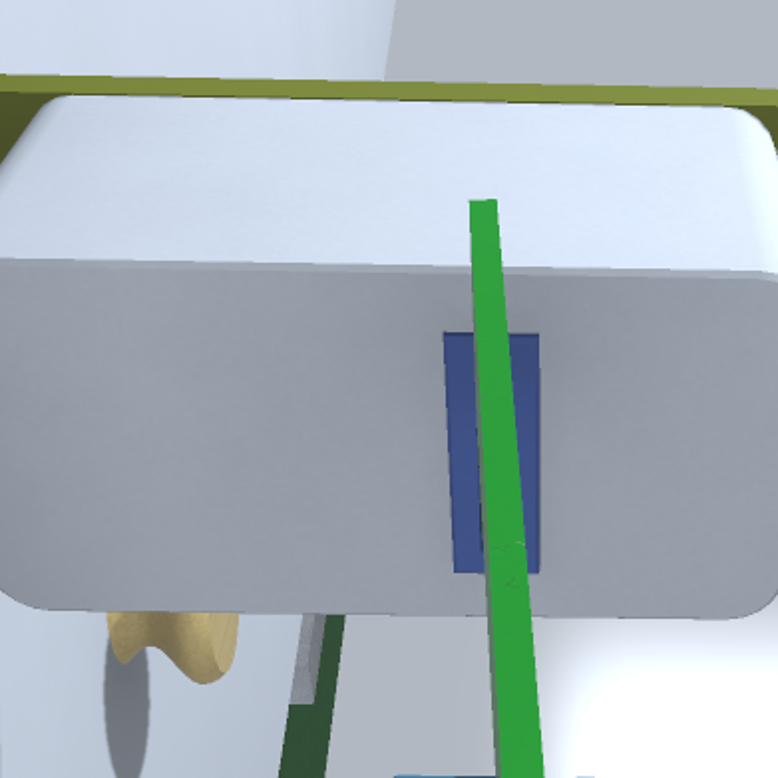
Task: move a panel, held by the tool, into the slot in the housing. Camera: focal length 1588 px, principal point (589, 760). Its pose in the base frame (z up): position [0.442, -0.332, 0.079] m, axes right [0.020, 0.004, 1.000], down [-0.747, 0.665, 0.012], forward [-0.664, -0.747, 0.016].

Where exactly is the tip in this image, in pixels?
(485, 305)
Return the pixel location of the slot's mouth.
(493, 464)
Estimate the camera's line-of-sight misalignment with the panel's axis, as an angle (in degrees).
29.6°
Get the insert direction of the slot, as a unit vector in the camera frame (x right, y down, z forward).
[0.00, -0.66, 0.75]
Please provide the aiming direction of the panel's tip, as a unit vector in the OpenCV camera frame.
[-0.08, -0.71, 0.70]
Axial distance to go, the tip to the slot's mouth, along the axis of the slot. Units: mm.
2.0 mm
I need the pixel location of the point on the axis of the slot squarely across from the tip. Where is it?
(493, 474)
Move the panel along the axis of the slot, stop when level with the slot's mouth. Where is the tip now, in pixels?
(486, 295)
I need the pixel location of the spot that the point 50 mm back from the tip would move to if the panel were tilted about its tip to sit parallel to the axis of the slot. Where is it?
(454, 620)
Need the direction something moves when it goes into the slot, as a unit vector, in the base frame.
[0.00, -1.00, 0.00]
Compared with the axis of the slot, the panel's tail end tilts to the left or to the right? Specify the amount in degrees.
Right, 4.7°
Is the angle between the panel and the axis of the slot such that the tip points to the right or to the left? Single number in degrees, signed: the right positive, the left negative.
-4.7
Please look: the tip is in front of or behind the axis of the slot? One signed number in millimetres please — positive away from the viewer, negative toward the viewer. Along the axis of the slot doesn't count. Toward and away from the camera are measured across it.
-18.4
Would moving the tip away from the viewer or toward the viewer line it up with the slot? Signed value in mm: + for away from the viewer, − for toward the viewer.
+18.4
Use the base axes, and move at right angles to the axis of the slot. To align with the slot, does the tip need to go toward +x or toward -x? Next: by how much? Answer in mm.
-x, 18.5 mm
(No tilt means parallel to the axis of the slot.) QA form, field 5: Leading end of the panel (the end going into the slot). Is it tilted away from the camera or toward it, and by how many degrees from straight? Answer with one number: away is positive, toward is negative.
-3.5°
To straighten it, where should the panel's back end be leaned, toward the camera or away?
It should be leaned toward the camera.
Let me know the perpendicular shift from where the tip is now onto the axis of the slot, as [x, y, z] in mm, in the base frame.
[-18.5, 0.0, 0.3]
